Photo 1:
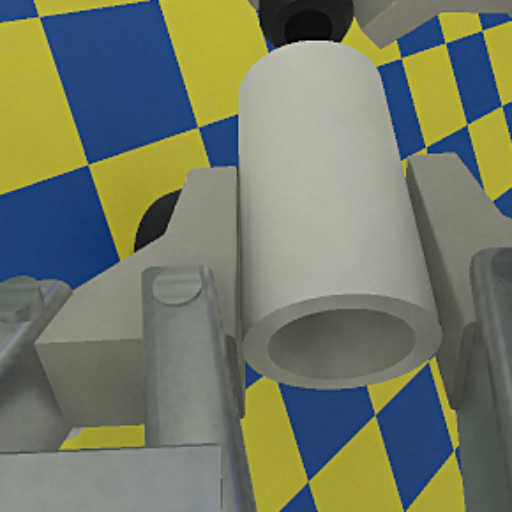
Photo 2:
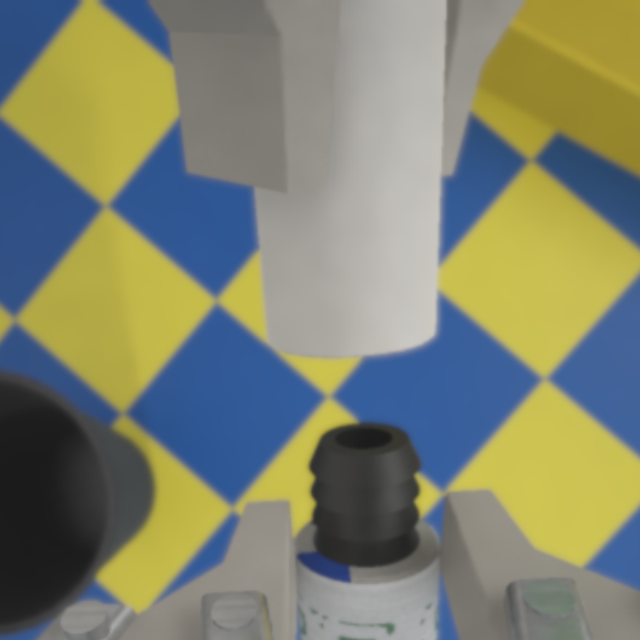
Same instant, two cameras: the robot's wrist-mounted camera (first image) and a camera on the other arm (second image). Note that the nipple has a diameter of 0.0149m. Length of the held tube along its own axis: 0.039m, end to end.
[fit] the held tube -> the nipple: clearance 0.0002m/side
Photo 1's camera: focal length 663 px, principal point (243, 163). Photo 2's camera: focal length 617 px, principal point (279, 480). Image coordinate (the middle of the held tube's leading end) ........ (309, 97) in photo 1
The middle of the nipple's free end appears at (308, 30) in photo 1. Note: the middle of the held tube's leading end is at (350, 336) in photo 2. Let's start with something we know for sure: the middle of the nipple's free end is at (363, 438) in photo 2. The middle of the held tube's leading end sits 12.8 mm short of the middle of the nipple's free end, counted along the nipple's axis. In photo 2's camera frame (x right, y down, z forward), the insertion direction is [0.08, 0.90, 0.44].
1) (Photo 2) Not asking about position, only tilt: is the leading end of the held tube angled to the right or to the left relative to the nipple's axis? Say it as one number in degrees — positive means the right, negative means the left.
0
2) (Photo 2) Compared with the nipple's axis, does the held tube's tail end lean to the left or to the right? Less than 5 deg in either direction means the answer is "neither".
neither
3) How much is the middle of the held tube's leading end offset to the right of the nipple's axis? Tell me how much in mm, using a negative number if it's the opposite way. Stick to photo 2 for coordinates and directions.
-1.4
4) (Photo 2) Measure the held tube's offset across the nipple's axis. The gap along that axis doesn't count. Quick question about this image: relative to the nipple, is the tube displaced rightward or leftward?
It's displaced leftward.
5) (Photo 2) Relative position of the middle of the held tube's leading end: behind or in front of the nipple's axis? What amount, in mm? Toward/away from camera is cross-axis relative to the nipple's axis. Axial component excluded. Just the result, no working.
Behind, 2.0 mm
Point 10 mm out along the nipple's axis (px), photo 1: (314, 72)
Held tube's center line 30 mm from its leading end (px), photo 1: (332, 275)
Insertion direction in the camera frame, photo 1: [-0.02, -0.74, 0.68]
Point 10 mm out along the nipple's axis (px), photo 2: (362, 362)
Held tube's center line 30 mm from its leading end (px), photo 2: (341, 45)
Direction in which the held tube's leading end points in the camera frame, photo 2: [0.08, 0.90, 0.44]
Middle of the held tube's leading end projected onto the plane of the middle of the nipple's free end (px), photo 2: (352, 432)
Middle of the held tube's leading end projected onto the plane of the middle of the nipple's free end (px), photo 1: (303, 42)
